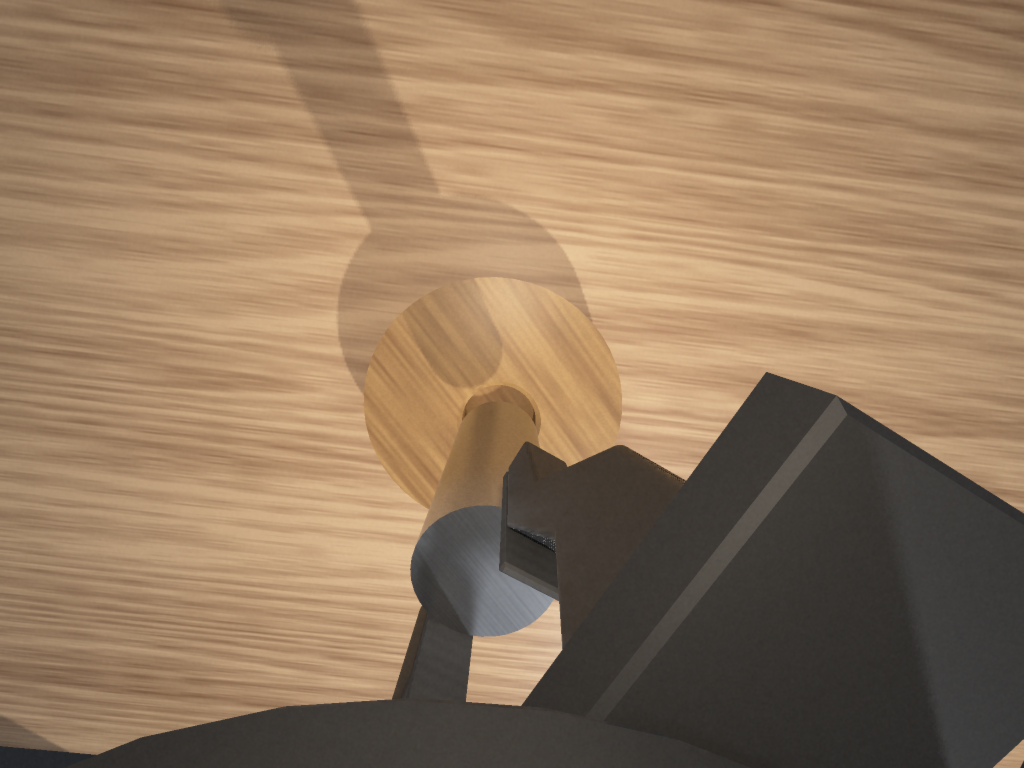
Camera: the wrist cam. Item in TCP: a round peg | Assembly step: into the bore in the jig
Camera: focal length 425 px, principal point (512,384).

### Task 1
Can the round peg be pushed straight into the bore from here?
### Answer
Yes. It's lined up and straight, so push it straight in.
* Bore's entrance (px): (498,422)
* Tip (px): (497,440)
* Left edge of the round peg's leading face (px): (457,436)
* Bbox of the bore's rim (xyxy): [461, 386, 535, 457]
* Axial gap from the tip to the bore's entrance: 21.2 mm
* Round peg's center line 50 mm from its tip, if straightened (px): (491,508)
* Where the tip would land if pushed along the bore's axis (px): (499,422)
